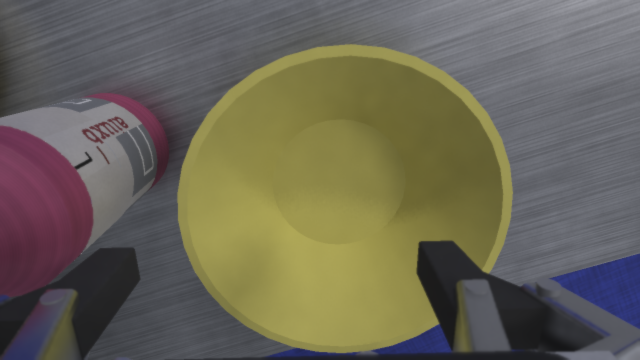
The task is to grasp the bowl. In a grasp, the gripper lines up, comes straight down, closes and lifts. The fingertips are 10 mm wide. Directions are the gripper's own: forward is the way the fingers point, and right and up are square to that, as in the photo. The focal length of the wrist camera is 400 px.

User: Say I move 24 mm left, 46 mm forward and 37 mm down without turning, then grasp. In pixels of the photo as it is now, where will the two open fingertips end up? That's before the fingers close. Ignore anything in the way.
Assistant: [139, 286] and [325, 282]

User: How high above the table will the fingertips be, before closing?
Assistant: 36 mm

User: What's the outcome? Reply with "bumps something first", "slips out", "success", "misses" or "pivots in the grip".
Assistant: pivots in the grip

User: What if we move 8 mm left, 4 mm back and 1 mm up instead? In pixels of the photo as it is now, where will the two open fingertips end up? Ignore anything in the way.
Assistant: [99, 271] and [391, 264]

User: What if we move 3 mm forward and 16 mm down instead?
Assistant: [151, 305] and [410, 299]
